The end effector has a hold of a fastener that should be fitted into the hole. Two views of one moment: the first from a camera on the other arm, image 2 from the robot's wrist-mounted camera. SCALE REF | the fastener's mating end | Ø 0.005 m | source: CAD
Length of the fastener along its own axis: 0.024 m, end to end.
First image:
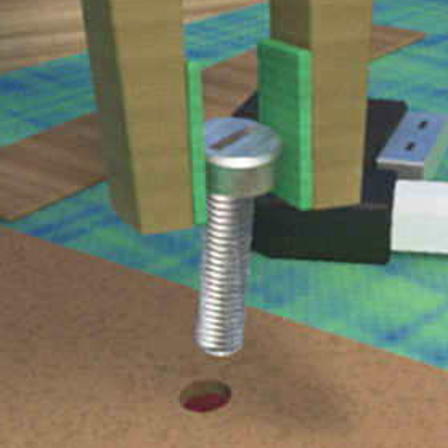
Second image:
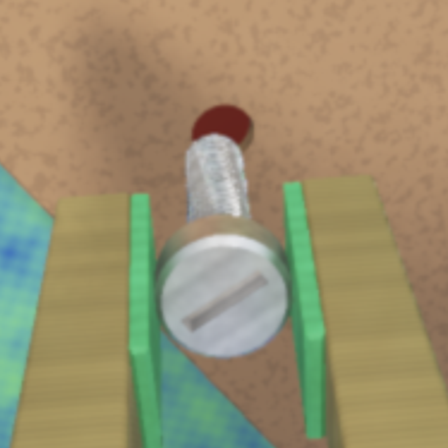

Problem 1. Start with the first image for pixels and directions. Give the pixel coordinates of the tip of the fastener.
(219, 343)

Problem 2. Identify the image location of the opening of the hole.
(205, 395)

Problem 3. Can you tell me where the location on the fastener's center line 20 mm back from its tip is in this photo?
(231, 176)

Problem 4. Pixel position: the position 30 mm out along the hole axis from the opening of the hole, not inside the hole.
(171, 148)

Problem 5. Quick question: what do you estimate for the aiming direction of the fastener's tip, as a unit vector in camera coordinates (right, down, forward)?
[-0.07, 0.79, 0.61]

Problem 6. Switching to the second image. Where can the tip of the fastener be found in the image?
(214, 160)

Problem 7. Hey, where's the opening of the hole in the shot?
(223, 133)

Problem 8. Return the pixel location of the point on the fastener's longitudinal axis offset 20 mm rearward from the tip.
(222, 272)

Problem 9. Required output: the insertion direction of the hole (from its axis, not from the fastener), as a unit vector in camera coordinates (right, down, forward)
[-0.21, -0.42, 0.88]

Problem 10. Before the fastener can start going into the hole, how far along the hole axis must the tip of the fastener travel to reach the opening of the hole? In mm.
7.2 mm

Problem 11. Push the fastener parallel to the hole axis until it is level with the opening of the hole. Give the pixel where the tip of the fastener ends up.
(200, 124)

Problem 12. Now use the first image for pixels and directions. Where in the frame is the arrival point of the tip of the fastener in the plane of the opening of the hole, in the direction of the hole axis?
(225, 396)

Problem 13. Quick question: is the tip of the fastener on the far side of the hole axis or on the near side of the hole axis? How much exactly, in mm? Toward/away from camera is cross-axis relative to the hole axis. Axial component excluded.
Near side, 0.6 mm

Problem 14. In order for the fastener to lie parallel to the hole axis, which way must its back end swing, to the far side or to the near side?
Far side

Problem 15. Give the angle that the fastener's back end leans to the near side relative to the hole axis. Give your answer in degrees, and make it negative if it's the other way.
2

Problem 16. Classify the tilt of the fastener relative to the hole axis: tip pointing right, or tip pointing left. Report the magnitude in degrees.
Left, 9 degrees

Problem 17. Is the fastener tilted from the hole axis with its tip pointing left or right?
Left
